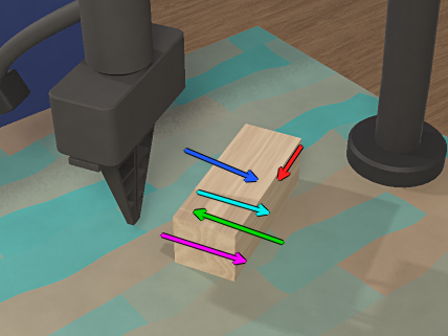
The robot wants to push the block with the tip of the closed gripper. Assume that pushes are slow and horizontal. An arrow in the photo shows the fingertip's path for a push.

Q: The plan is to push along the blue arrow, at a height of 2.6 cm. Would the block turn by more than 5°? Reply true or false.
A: true
